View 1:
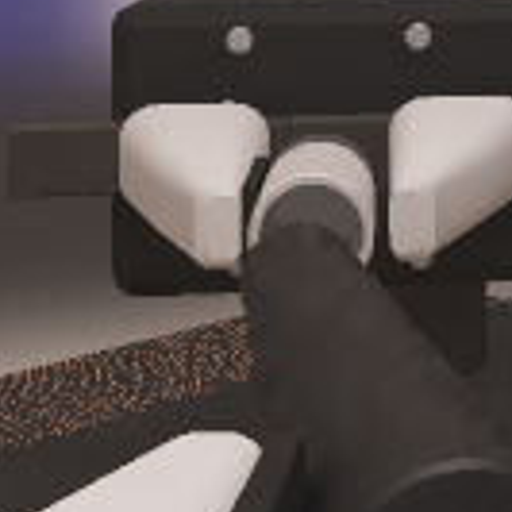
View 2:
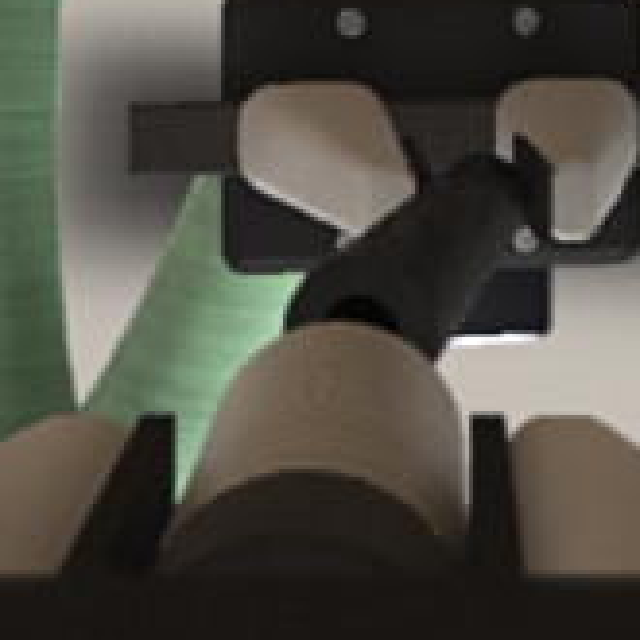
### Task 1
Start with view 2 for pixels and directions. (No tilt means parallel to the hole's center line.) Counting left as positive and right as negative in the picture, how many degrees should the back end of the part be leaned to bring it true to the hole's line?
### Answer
8°
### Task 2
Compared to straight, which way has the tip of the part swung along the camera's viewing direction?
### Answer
Toward the camera
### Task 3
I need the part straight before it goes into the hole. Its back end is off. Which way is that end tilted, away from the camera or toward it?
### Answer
Away from the camera.
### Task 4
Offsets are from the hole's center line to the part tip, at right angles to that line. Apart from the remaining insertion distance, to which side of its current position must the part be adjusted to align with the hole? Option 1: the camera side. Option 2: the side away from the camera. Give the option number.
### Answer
1
